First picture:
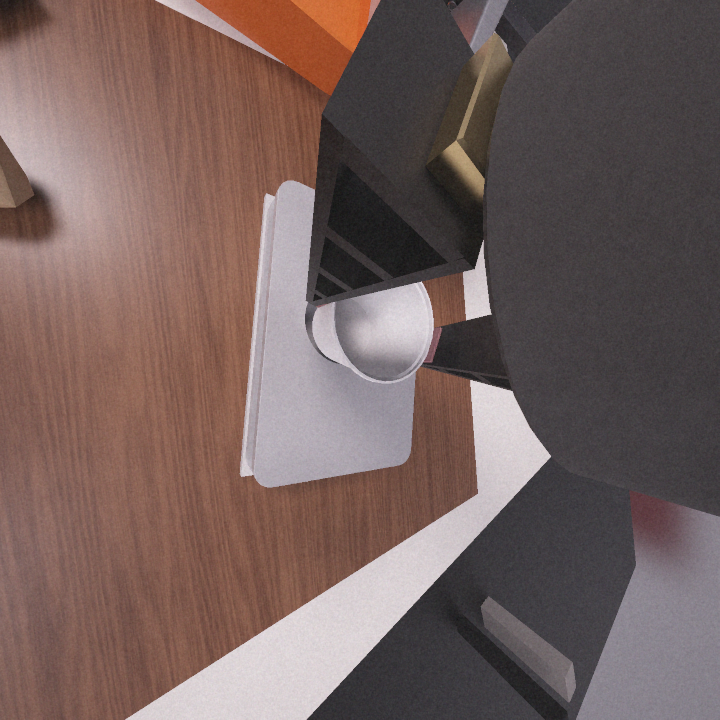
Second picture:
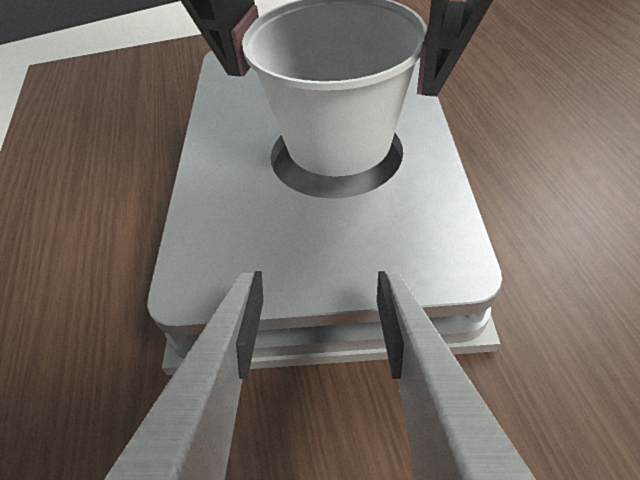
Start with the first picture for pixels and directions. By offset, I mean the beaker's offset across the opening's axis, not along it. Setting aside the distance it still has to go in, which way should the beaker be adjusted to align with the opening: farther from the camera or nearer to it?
Farther
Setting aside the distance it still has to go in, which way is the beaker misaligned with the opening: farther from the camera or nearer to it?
Nearer
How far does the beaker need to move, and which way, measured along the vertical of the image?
3.4 mm toward the top
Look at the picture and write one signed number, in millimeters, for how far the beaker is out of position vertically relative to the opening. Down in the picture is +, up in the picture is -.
+3.4 mm
